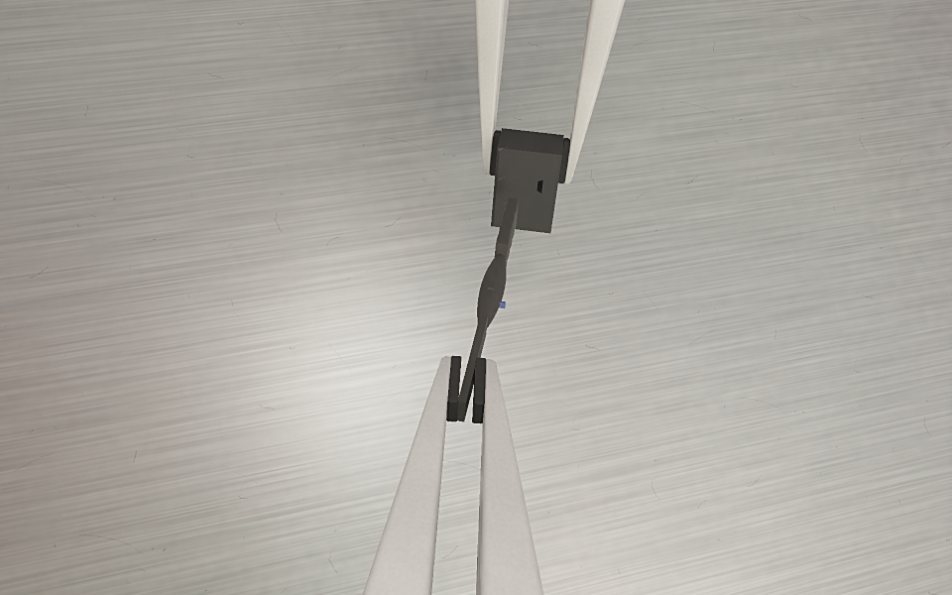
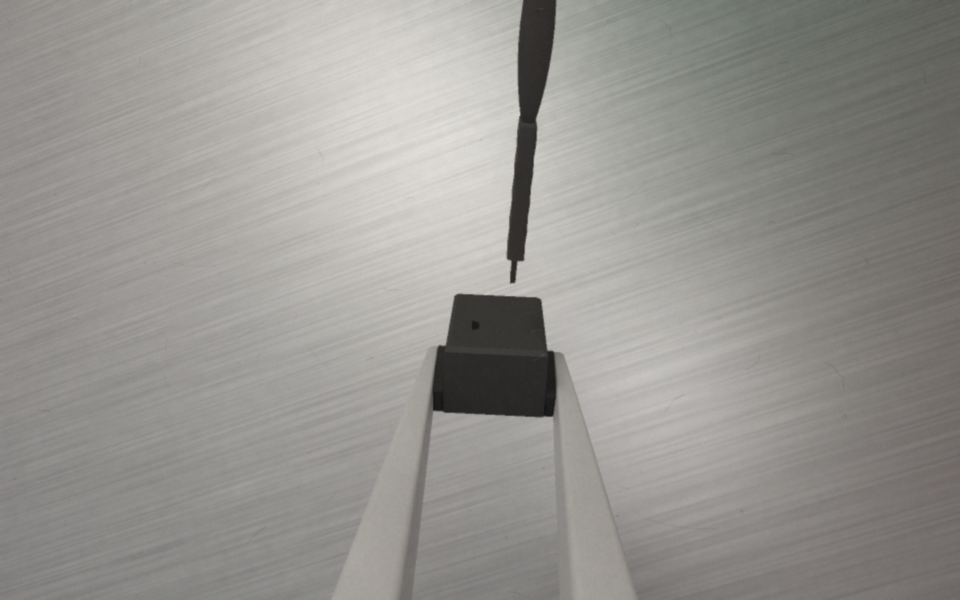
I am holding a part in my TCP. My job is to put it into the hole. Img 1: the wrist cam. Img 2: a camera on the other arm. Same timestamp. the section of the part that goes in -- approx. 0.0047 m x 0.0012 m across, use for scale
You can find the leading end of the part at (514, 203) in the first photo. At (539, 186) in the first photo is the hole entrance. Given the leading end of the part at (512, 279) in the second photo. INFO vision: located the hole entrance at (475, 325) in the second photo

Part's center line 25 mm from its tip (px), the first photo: (504, 240)
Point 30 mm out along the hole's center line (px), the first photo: (533, 234)
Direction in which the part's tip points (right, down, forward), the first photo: [0.16, -0.57, 0.81]
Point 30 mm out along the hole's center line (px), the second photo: (480, 196)
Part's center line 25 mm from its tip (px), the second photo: (523, 171)
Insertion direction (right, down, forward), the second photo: [-0.04, 0.92, 0.38]
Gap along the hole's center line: 11.1 mm
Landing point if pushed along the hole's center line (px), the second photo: (509, 324)
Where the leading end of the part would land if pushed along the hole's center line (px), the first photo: (517, 186)

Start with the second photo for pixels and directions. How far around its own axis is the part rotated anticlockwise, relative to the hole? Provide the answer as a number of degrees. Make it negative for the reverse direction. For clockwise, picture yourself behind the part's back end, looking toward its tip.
0.0

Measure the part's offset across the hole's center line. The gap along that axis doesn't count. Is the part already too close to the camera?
No

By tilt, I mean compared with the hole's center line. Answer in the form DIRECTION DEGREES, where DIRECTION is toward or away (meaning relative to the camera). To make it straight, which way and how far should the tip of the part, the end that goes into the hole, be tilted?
toward 3.9

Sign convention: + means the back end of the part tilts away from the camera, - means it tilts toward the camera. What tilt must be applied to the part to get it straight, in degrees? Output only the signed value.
+3.9

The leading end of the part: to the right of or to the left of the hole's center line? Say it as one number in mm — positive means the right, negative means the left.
7.9

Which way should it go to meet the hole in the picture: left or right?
Left

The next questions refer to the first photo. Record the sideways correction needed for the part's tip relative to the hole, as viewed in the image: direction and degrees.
Left, 2.0°
